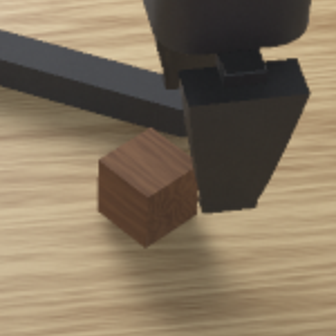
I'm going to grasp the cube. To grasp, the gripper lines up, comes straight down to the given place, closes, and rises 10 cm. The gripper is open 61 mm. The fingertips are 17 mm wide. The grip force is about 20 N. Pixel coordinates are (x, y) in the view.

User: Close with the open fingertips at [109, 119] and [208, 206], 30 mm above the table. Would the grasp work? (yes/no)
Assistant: no
